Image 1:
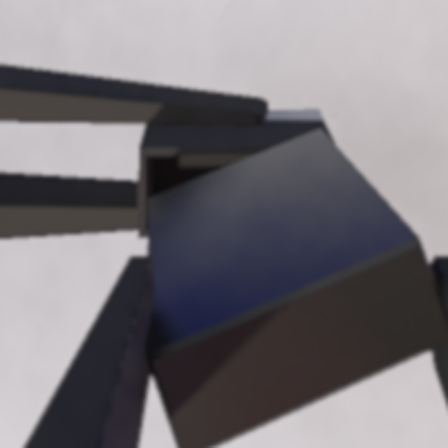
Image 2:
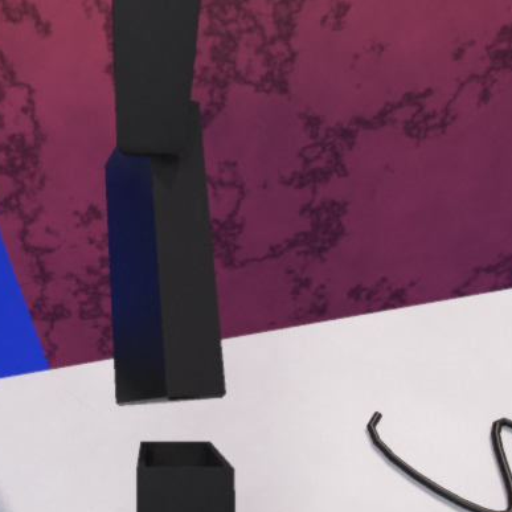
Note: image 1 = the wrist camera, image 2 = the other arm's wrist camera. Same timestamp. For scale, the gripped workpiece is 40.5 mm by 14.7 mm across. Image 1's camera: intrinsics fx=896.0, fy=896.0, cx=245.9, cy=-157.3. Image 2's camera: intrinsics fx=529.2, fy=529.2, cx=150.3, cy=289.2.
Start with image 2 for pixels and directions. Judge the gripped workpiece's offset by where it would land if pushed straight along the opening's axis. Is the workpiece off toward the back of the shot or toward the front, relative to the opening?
Toward the back
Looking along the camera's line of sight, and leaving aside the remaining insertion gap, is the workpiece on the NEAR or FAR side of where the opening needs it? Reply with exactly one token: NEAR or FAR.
FAR
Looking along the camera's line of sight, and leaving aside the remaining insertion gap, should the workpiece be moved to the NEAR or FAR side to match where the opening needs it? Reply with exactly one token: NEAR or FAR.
NEAR
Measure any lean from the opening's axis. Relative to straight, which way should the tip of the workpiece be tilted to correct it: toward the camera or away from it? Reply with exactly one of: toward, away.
away
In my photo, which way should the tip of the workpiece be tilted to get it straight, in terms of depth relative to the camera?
Away from the camera
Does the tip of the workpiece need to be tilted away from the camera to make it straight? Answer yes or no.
yes
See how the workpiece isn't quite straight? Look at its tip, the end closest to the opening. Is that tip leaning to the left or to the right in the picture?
Right
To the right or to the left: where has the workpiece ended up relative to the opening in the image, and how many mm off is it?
To the left, 3.7 mm
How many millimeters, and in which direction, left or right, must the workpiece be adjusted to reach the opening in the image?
3.7 mm, right
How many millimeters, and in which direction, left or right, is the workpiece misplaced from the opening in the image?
3.7 mm, left
